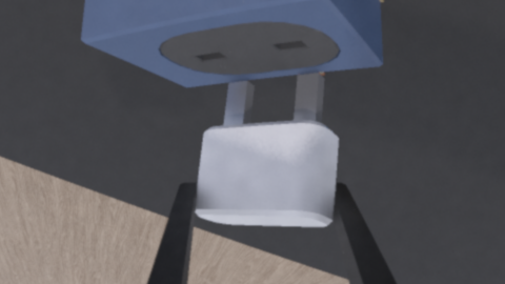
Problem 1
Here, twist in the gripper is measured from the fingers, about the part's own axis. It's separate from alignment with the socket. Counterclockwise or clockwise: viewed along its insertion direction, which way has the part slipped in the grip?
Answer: It has slipped counterclockwise in the grip.
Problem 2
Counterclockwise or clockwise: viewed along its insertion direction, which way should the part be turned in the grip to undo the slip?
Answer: It should be turned clockwise in the grip.
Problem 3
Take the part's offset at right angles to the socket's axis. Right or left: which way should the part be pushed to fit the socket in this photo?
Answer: It should be pushed to the left.
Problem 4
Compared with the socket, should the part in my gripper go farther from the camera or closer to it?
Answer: It should go closer to the camera.
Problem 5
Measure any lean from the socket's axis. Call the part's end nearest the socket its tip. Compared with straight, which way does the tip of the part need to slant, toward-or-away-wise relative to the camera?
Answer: Toward the camera
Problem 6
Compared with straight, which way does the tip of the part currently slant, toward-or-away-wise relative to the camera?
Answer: Away from the camera
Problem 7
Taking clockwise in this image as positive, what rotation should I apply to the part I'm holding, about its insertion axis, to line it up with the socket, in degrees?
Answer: +3°
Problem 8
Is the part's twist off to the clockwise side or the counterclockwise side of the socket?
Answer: counterclockwise
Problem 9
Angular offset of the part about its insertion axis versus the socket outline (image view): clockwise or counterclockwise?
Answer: counterclockwise
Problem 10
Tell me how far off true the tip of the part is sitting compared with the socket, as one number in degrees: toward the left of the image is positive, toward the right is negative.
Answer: -5°
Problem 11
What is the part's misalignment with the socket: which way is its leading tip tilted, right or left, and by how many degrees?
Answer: Right, 5 degrees
